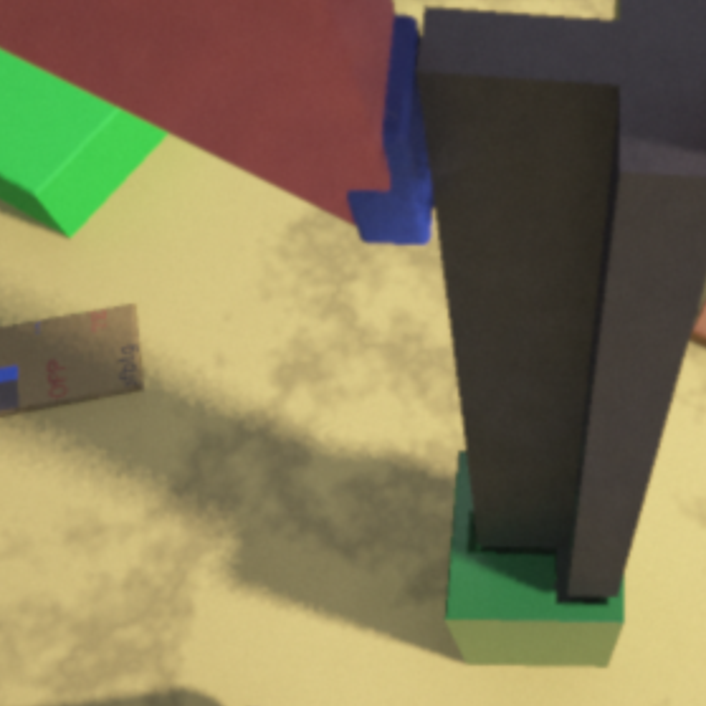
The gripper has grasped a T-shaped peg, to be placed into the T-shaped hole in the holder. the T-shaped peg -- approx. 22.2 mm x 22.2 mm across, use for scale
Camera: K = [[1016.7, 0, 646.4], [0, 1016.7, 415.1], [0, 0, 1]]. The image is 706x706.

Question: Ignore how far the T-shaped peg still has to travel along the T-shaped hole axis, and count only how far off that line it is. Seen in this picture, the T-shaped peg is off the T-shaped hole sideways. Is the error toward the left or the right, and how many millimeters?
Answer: Toward the right, 1.6 mm
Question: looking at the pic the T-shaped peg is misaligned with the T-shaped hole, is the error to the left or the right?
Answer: to the right
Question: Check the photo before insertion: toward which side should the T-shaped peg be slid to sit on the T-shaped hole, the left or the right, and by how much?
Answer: The left, 1.6 mm
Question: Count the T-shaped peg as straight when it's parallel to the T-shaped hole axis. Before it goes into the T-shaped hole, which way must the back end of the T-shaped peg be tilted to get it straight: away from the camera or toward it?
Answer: The back end must be tilted 4° toward the camera.
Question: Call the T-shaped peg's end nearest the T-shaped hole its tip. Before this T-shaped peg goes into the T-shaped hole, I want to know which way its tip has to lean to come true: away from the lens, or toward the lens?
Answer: Away from the lens
